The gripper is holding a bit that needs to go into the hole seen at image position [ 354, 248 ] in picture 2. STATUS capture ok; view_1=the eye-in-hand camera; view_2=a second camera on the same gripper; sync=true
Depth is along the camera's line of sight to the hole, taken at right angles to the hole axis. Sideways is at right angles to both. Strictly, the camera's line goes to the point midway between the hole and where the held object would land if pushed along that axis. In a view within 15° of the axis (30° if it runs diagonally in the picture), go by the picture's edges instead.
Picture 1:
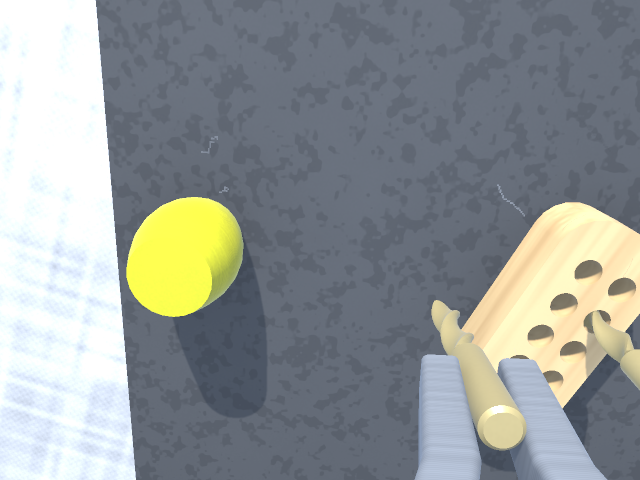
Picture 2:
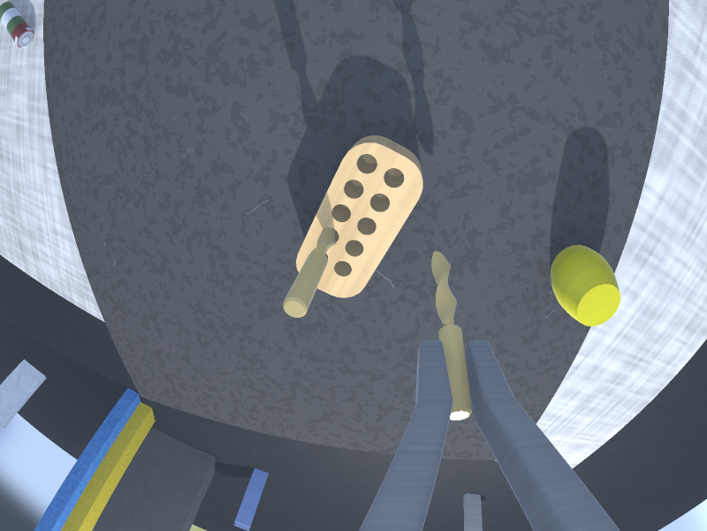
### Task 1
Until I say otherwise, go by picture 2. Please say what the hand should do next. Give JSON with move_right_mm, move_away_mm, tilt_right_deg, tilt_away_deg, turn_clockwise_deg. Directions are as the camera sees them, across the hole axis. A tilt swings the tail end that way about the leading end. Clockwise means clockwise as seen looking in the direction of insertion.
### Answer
{"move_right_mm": -36.8, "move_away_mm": 1.8, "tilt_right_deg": -4, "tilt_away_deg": -11, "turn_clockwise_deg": 0}
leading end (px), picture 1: (443, 310)
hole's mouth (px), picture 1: (563, 305)
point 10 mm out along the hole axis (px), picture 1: (578, 321)
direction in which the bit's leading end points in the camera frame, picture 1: [0.09, -0.14, 0.99]
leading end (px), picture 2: (439, 256)
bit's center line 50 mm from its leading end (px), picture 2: (452, 356)
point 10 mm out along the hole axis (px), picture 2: (350, 259)
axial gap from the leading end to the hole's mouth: 4 mm
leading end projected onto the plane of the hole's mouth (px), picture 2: (439, 252)
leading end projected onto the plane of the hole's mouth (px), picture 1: (440, 304)
